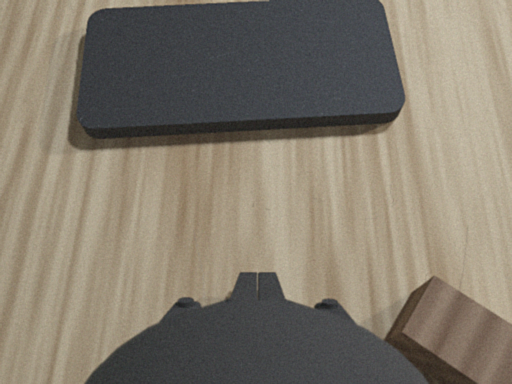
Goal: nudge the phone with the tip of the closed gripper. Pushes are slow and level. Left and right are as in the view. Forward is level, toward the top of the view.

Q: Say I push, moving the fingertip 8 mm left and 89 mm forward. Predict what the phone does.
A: It slides along with almost no turn.

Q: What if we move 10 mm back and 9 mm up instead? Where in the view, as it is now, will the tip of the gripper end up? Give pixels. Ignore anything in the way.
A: (257, 308)
